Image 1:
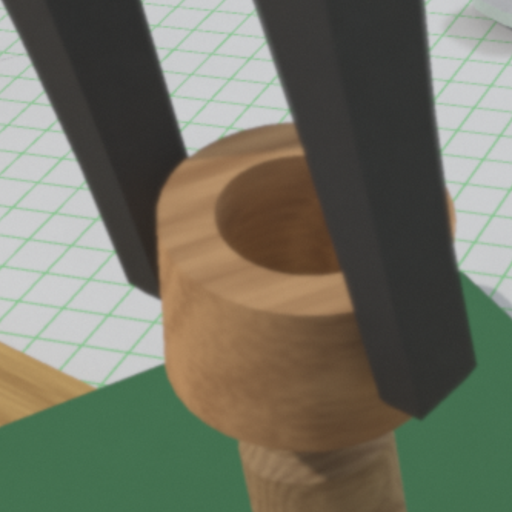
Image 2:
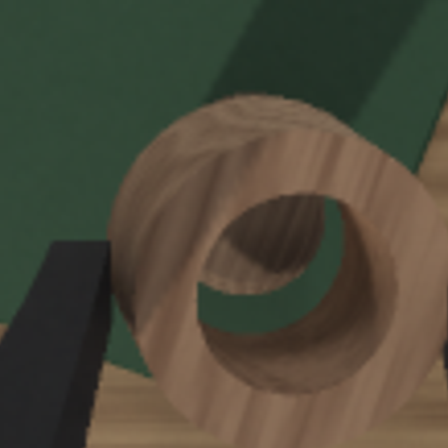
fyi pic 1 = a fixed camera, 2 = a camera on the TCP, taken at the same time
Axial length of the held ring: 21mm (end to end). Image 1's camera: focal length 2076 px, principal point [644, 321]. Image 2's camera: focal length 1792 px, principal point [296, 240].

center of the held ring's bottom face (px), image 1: [306, 351]
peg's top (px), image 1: [313, 420]
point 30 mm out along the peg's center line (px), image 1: [272, 203]
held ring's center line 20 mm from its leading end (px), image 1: [308, 217]
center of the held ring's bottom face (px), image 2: [254, 244]
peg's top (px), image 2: [245, 221]
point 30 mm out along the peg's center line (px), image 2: [239, 293]
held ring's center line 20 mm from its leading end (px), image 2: [297, 293]
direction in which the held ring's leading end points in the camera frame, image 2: [-0.23, -0.23, 0.95]
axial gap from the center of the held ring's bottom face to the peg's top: 0.011 m
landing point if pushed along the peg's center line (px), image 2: [255, 221]
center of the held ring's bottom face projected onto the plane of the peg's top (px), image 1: [320, 423]

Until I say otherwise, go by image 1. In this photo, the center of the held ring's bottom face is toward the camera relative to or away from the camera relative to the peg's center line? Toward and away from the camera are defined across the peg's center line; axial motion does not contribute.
toward

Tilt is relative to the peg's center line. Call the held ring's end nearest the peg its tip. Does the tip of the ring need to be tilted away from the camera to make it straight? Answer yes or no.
no

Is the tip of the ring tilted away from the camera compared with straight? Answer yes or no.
yes

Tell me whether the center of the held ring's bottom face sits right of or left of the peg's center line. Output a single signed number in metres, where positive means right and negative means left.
0.001

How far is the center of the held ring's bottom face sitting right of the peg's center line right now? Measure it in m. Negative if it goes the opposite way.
0.001

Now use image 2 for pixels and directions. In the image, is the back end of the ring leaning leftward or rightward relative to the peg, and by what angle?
Rightward, 13°
